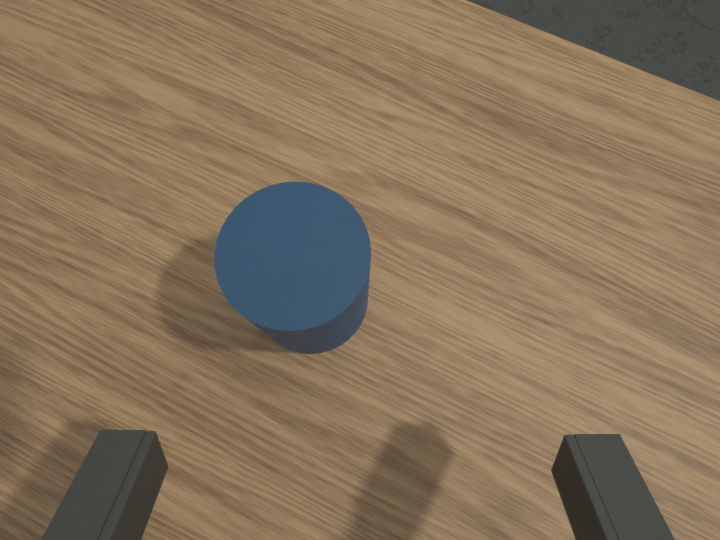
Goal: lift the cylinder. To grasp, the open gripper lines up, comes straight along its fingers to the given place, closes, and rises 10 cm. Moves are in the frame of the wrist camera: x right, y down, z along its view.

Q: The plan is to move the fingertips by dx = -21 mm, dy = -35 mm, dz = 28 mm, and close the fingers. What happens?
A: It's held firmly, and lifts cleanly.

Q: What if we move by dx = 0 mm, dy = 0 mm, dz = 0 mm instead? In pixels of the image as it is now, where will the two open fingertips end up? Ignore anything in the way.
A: (163, 448) and (557, 452)

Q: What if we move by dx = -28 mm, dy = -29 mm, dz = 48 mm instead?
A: (139, 312) and (418, 314)

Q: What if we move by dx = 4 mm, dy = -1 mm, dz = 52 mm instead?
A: (234, 391) and (506, 394)

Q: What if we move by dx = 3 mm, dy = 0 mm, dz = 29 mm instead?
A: (212, 413) and (527, 415)

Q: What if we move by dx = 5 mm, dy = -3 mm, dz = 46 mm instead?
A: (233, 390) and (516, 393)

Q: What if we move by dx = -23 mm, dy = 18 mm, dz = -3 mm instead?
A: (58, 531) and (462, 535)

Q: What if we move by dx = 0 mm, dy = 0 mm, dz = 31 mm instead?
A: (204, 411) and (515, 413)
